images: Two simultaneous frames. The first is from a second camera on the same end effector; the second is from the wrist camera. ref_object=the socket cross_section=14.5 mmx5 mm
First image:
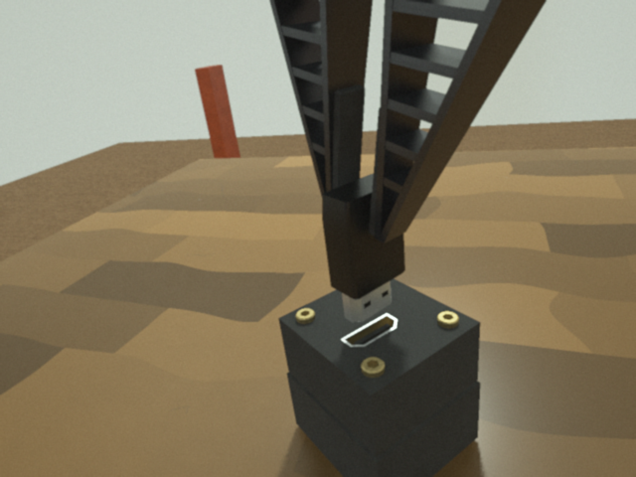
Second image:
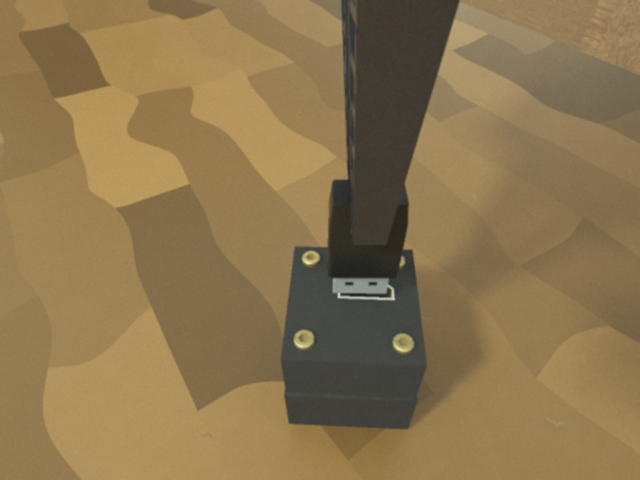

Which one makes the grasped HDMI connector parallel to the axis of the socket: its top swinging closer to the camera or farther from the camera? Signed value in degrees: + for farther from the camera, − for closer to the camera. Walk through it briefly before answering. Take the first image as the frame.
If it were straight, the grasped HDMI connector would be seen about 55° from end-on
It's seen about 54° from end-on
Its top leans 55 - 54 = 1° closer to the camera, so its leading end points farther from the camera
Answer: 1
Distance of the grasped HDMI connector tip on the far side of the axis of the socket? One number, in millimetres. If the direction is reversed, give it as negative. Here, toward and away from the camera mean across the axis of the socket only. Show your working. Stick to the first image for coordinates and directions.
The first image: leading end at (371, 309), socket at (372, 331)
The second image: leading end at (359, 287), socket at (365, 290)
Let g be the gap along the axis, d the offset away from the first image's camera, and s the offset to the right in the first image
s ≈ 0.1 mm
In the first image it looks 5.4 mm out along the axis: 0.79 g + 0.61 d = 5.4
In the second image it looks 0.6 mm out along the axis: 0.6 g - 0.67 d + 0.44 s = 0.6
Solving: g = 4.4 mm, d = 3.1 mm
Answer: 3.1
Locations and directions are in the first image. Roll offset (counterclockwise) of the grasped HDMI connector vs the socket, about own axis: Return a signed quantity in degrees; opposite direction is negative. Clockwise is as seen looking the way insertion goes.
3
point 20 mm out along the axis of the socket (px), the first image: (366, 262)
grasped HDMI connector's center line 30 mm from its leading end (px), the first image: (361, 200)
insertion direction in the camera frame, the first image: [0.12, 0.90, 0.42]
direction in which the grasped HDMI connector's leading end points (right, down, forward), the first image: [0.12, 0.89, 0.44]
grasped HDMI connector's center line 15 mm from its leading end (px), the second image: (363, 249)
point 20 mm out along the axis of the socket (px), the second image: (370, 241)
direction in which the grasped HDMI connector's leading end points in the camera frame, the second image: [0.00, 0.70, 0.72]
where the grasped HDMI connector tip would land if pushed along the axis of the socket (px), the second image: (358, 296)
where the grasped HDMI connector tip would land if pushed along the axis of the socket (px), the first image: (372, 323)
